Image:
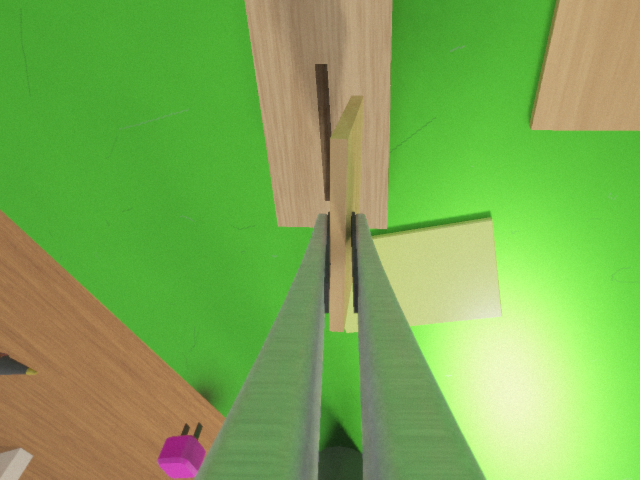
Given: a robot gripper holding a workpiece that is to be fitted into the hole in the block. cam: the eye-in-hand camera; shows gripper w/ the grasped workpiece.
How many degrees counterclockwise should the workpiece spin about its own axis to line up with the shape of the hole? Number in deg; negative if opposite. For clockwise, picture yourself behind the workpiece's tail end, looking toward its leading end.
2

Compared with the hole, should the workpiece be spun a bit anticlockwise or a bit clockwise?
anticlockwise

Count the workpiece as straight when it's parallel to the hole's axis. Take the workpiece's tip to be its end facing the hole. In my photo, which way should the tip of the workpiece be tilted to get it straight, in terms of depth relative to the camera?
Toward the camera

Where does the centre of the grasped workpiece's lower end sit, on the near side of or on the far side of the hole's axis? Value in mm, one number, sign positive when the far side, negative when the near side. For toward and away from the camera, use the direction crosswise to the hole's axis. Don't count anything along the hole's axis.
3.4
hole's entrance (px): (325, 138)
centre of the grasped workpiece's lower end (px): (355, 175)
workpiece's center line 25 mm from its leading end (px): (349, 199)
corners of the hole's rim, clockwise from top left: (314, 64), (327, 63), (335, 201), (324, 201)
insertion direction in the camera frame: [0.12, -0.60, 0.79]
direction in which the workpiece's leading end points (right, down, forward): [0.13, -0.46, 0.88]
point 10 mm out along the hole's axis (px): (322, 149)
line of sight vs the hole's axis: 26°
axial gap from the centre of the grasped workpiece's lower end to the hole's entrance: 18.6 mm
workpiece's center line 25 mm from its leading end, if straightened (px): (349, 210)
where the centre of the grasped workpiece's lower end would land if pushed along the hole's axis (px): (358, 153)
